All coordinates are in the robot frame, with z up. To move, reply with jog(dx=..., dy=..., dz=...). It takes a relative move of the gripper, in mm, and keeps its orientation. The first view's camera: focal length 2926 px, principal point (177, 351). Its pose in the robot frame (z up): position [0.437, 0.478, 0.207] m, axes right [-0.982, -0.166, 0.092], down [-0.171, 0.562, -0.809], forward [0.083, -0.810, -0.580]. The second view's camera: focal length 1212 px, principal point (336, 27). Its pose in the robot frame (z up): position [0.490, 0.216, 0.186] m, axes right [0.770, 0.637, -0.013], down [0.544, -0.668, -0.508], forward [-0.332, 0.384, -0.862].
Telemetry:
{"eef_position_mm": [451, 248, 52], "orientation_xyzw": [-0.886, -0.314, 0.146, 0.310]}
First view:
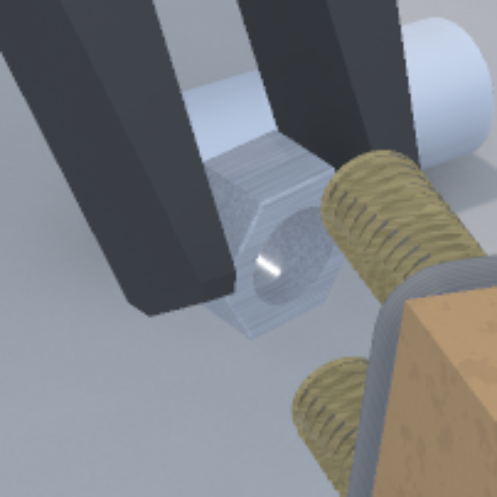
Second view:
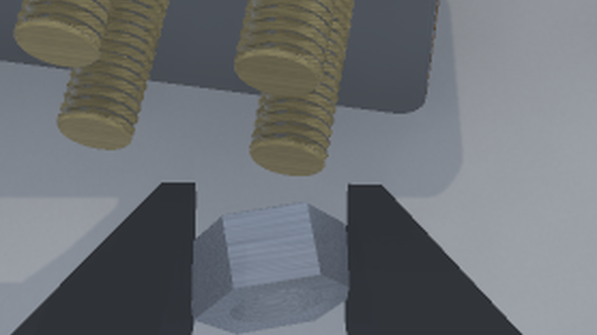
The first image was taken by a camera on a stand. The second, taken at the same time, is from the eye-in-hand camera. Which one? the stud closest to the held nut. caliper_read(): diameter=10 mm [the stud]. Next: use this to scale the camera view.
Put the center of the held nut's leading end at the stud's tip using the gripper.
jog(dx=-6, dy=11, dz=-7)
